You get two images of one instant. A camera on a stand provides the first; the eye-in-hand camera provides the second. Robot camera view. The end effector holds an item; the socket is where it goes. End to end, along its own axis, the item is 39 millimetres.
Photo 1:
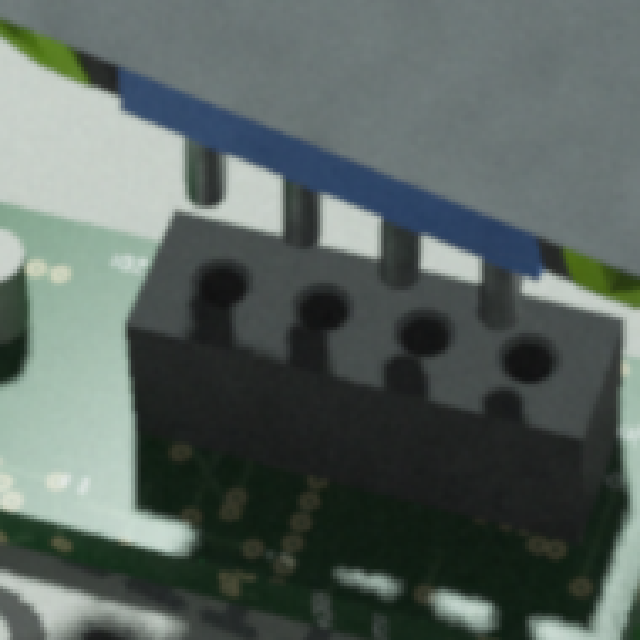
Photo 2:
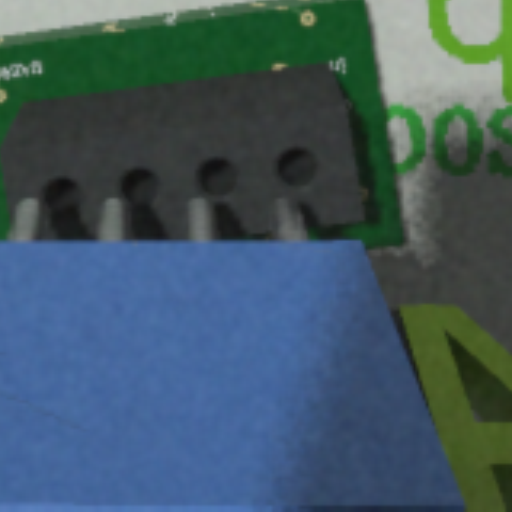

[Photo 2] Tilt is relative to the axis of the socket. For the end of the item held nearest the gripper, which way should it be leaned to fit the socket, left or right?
left

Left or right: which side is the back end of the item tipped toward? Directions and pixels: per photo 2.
Right

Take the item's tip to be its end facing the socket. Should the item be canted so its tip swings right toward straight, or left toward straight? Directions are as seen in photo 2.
Right

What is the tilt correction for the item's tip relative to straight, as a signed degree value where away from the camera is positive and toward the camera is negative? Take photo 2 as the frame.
+2°

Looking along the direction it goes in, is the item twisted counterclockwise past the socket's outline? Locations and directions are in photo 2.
No.

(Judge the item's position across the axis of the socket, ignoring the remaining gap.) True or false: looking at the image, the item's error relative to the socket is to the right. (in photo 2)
False
